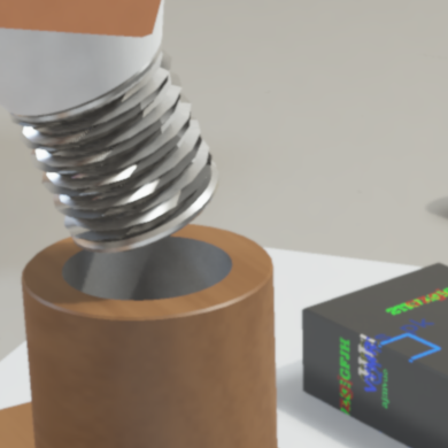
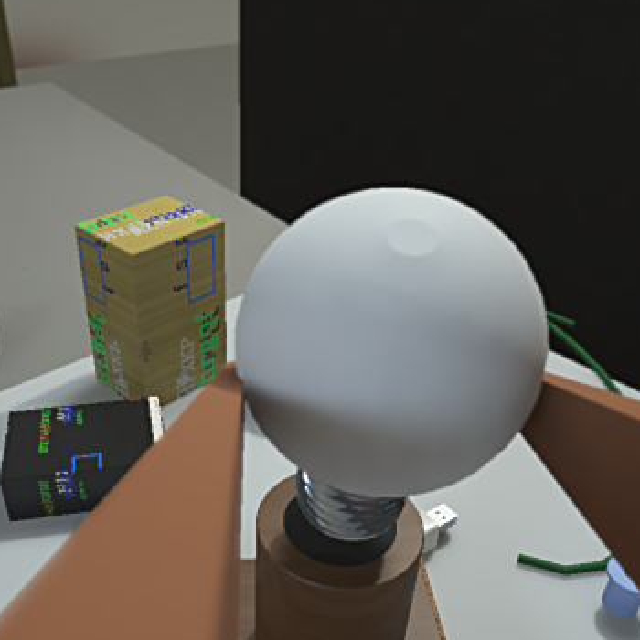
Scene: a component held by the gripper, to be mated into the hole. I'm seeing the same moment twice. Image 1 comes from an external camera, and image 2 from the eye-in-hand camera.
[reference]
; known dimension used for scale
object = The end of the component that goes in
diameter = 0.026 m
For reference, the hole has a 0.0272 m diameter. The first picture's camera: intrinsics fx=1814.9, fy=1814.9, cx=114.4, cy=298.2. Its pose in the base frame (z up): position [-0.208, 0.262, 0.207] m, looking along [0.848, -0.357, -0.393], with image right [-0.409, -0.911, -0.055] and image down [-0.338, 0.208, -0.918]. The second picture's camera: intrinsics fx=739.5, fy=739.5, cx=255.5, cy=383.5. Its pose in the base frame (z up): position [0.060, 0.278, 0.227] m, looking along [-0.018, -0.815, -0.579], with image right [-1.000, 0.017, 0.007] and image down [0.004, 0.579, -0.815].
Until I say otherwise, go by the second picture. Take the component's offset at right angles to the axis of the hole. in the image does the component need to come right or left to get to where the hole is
left
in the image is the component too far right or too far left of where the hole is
too far right
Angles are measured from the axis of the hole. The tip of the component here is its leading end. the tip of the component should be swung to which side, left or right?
right
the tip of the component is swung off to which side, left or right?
left
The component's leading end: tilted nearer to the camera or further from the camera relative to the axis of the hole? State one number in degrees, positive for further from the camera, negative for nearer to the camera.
+21
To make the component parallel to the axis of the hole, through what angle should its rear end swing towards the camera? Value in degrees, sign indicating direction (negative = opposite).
-21
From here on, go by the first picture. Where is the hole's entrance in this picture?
[146, 266]
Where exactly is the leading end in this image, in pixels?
[146, 208]
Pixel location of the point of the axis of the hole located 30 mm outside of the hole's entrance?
[137, 85]
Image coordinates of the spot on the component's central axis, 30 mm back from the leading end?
[70, 44]
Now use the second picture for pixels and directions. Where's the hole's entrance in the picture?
[339, 522]
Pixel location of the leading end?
[349, 490]
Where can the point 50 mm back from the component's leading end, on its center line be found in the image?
[380, 367]
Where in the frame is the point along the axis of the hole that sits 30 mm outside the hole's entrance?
[349, 424]
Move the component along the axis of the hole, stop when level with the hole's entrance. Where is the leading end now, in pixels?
[346, 523]
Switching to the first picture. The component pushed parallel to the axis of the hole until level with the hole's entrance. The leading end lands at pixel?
[149, 270]
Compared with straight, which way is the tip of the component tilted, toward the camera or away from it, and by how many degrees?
Away from the camera, 8°
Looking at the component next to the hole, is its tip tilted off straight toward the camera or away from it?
Its tip is tilted off away from the camera.
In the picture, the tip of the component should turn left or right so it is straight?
left
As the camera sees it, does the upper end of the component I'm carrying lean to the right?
No
